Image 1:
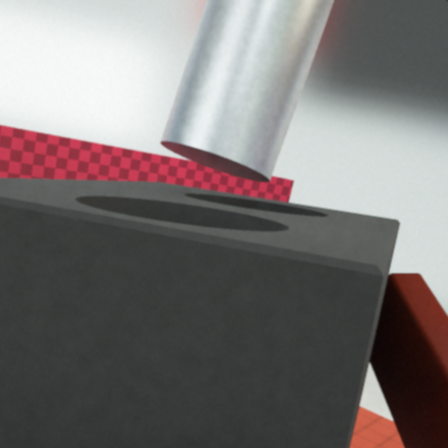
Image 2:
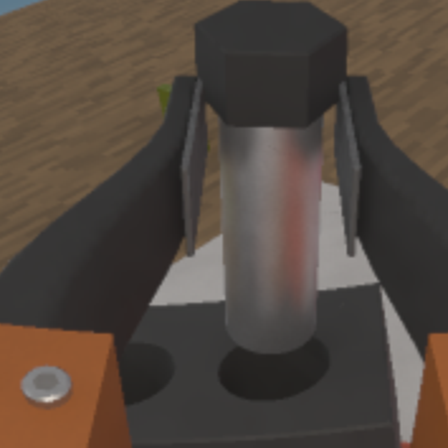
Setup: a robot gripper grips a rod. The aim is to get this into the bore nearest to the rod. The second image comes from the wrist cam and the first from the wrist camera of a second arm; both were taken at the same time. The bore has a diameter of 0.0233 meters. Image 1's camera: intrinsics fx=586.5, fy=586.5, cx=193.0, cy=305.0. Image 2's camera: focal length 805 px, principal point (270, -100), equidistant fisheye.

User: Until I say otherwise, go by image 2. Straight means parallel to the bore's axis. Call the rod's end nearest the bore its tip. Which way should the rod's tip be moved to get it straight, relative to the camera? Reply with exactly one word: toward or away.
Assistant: toward

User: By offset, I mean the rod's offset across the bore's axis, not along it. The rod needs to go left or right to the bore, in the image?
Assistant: Left

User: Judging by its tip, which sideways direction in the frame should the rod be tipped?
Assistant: Right

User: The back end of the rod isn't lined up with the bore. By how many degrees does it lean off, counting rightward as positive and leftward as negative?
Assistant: +9°

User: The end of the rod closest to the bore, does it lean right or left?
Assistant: It leans left.

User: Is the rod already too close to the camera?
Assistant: No

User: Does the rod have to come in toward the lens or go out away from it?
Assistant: in
